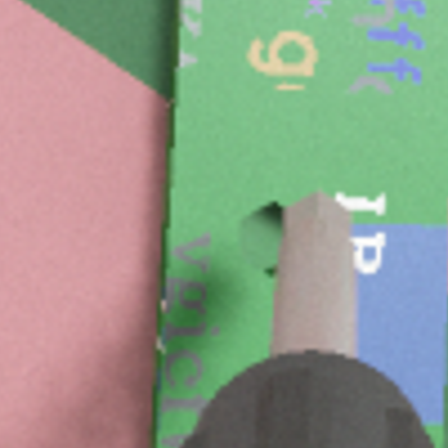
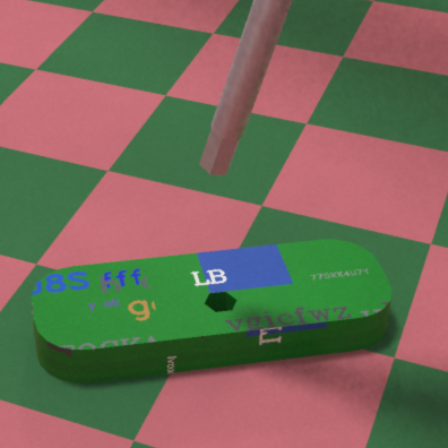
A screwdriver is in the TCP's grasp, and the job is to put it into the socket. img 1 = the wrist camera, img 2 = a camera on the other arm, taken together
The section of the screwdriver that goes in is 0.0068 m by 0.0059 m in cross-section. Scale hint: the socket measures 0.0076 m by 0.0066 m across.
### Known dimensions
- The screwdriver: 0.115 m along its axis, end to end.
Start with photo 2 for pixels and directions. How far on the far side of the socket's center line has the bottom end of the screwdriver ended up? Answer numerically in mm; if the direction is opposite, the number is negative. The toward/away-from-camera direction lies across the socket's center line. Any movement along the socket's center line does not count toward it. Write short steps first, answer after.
Leading end at (213, 167), socket at (220, 301)
Gap along the axis ≈ 37.0 mm
Pushed straight in, it lands at (208, 302)
Its miss has a component of 1.6 px closer to the camera
Scale that way ≈ 2.89 px/mm
Offset = 1.6 / 2.89 = 0.6 mm
=> -0.6
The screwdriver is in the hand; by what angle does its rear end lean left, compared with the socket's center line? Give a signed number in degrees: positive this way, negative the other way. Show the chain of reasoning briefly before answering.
Leading end at (213, 167)
30 mm back along its center line: (255, 48)
If it were straight, that would be at (218, 38)
The difference has a component of 37.4 px right
At about 5.18 px/mm, that's 37.4 / 5.18 = 7.2 mm
Its rear end leans asin(7.2 / 30) = 14° that way, so its leading end points left
=> -14
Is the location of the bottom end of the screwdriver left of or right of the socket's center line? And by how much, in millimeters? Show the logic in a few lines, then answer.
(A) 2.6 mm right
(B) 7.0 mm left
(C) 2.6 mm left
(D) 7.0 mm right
Leading end at (213, 167), socket at (220, 301)
Gap along the axis ≈ 37.0 mm
Pushed straight in, it lands at (208, 302)
Its miss has a component of 11.7 px left
Scale that way ≈ 4.43 px/mm
Offset = 11.7 / 4.43 = 2.6 mm
=> C
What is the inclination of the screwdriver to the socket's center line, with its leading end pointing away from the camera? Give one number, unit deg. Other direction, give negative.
+4
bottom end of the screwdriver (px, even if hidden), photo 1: (317, 226)
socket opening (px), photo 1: (271, 238)
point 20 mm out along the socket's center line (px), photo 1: (293, 248)
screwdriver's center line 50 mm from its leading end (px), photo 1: (311, 402)
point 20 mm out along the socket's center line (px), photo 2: (223, 231)
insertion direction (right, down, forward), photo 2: [0.01, 0.83, 0.55]
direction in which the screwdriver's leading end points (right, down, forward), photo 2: [-0.23, 0.77, 0.60]
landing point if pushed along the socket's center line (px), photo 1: (274, 211)
